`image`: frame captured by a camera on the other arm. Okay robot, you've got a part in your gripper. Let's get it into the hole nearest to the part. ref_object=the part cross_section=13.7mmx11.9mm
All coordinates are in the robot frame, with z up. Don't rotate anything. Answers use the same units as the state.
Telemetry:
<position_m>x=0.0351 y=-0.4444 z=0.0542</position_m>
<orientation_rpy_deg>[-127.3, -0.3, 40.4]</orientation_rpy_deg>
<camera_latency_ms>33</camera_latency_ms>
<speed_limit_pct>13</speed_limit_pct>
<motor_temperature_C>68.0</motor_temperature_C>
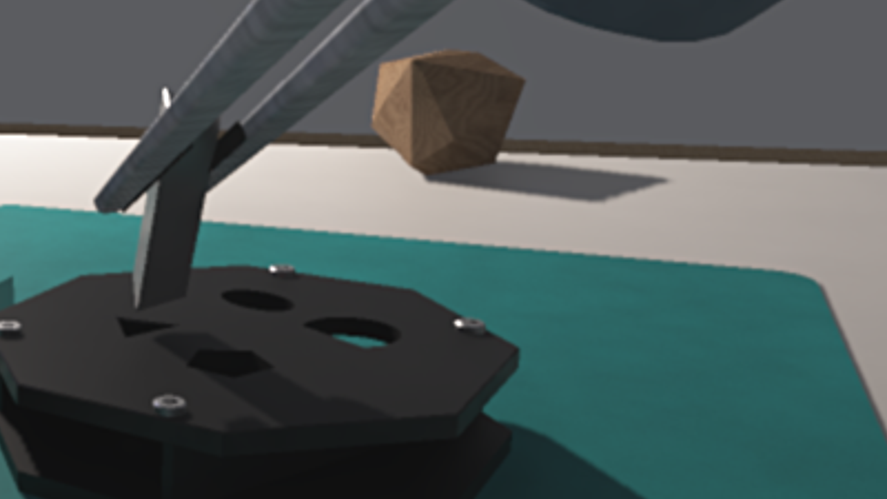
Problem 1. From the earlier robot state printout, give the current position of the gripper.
x=0.0351 y=-0.4444 z=0.0542

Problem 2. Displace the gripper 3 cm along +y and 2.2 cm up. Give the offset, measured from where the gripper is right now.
x=0.0000 y=0.0300 z=0.0220
